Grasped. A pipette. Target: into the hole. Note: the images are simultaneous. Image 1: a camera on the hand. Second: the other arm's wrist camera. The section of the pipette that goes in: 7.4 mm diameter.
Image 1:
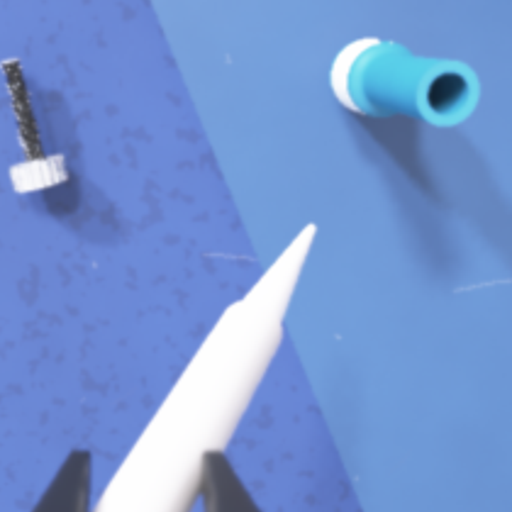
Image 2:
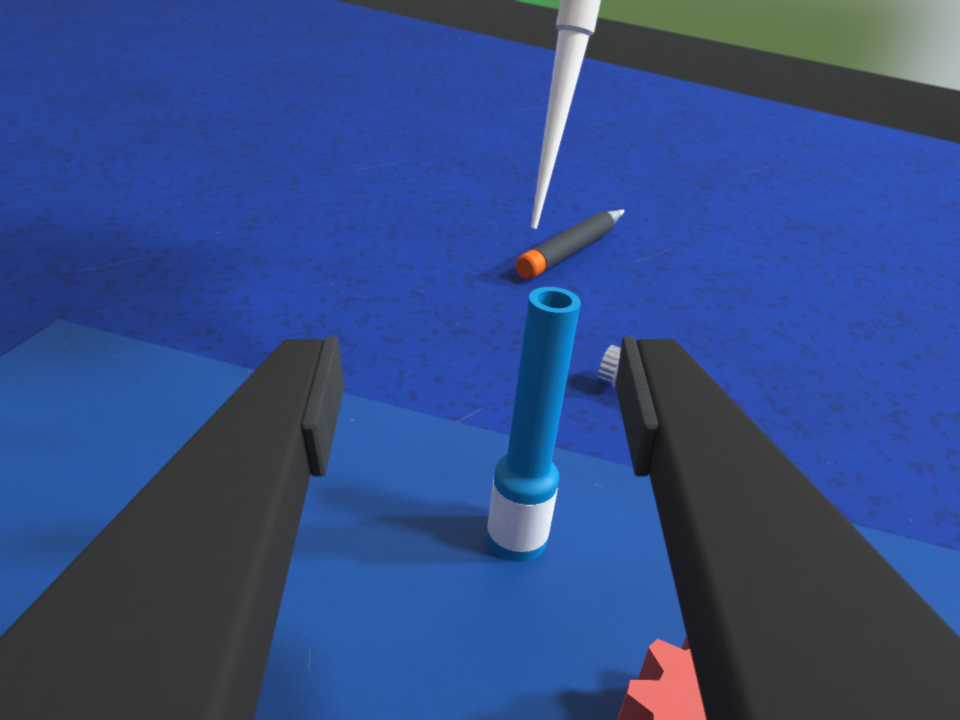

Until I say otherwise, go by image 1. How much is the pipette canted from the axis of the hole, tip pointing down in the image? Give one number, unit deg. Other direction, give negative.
-8
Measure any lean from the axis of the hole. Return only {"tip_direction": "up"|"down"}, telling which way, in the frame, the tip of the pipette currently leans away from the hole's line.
{"tip_direction": "up"}
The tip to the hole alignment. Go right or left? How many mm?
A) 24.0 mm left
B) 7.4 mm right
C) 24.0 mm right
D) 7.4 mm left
C
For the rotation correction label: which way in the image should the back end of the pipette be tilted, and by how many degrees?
Right, 19°
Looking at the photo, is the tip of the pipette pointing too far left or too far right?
It's pointing too far right.
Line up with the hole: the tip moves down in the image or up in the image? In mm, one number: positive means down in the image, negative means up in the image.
-24.8
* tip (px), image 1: [311, 229]
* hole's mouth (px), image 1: [447, 93]
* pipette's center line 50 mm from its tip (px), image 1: [249, 334]
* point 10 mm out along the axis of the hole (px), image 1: [464, 97]
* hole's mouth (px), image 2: [554, 299]
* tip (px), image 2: [533, 227]
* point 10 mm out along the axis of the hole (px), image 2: [561, 259]
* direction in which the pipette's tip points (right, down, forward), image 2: [-0.19, 0.95, 0.24]
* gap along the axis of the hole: 1.5 mm
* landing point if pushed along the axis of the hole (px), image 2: [533, 233]
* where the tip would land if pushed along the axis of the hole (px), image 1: [310, 227]
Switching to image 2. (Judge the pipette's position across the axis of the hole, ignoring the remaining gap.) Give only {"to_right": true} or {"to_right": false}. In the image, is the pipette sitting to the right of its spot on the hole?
{"to_right": false}
